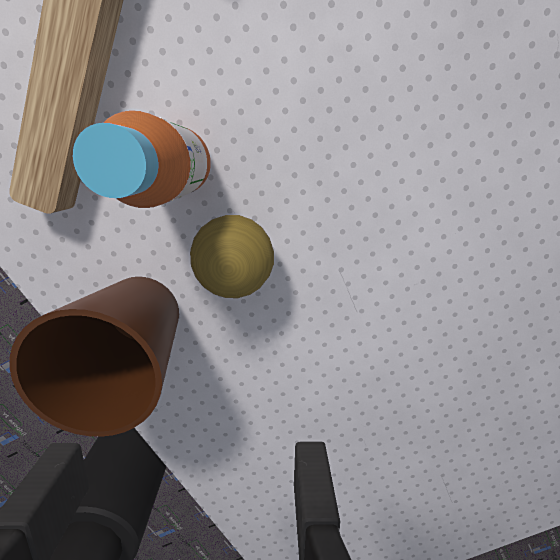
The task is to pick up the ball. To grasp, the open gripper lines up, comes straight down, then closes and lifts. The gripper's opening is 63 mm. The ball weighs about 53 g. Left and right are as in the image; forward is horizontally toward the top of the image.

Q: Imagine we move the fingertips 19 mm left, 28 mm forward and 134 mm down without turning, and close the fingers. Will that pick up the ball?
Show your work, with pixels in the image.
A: Open fingertips: [151, 258] and [251, 259]
Their height above the table: 37 mm
Way in: a finger hits the ball at [251, 264].
Answer: No.

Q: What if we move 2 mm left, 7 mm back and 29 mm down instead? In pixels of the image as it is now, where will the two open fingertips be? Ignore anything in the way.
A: [121, 417] and [284, 416]

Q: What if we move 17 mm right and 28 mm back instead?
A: [152, 531] and [342, 529]
